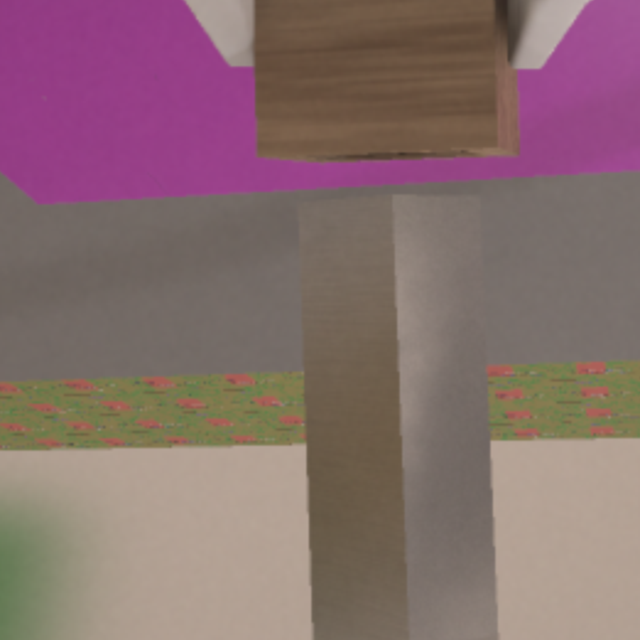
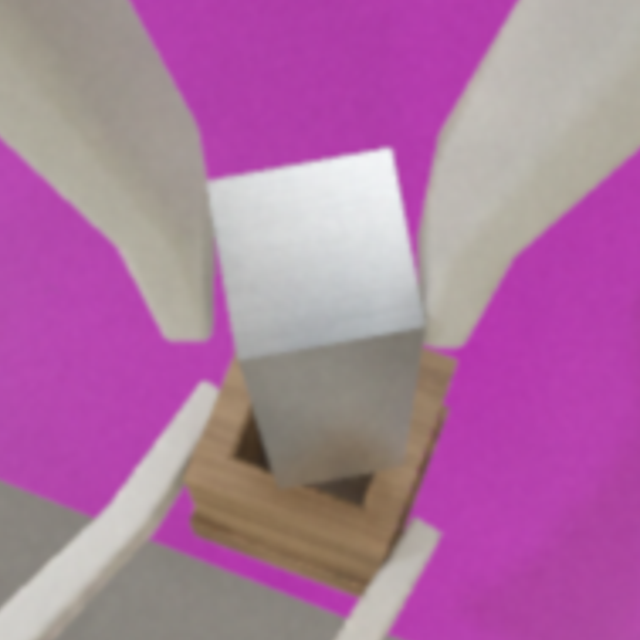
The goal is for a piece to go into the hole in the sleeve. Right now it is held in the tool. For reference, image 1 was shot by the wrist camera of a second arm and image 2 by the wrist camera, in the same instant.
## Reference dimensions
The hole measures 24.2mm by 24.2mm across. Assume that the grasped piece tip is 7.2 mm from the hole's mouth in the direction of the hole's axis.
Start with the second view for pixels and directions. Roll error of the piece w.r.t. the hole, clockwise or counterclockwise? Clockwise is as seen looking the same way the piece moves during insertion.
counterclockwise
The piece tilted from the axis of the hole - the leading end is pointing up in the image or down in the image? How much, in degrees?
up, 2 degrees
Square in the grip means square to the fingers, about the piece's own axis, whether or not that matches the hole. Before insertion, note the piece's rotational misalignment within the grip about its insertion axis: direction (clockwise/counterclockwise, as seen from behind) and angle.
Counterclockwise, 11°
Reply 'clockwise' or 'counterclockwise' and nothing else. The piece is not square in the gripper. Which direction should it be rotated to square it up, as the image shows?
clockwise
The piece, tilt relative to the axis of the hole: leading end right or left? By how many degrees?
right, 2 degrees
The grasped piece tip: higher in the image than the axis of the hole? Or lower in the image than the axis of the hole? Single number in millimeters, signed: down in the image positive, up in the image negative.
1.7
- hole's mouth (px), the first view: (399, 156)
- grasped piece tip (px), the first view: (389, 199)
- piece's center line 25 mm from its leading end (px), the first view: (395, 350)
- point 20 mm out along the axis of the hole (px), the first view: (402, 275)
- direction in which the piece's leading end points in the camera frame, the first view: [-0.04, -1.00, 0.05]
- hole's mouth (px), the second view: (322, 418)
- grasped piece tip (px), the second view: (329, 417)
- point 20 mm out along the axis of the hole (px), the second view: (323, 387)
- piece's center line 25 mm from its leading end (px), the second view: (326, 382)
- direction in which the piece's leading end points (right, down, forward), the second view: [0.00, 0.18, 0.98]
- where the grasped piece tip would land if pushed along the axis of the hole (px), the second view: (328, 427)
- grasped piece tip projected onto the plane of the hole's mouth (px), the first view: (387, 156)
